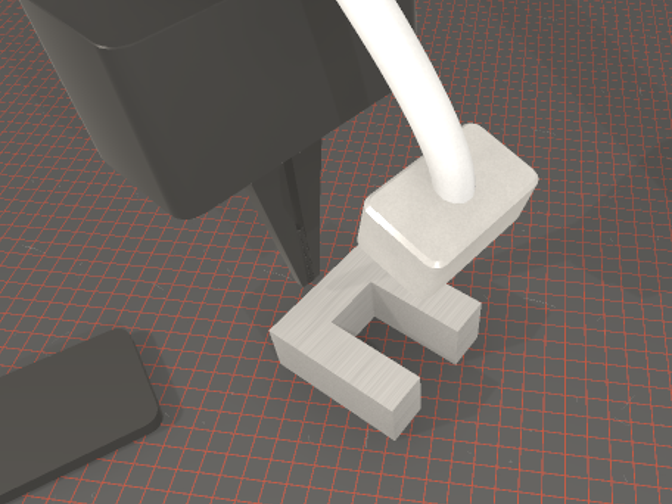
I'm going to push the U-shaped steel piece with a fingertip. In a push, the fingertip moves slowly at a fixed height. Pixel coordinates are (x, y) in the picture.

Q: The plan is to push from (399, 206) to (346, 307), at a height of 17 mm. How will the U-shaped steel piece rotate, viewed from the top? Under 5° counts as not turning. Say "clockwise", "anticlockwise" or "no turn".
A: anticlockwise

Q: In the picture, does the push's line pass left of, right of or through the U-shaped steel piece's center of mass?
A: Left of it

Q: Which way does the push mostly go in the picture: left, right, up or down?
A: down
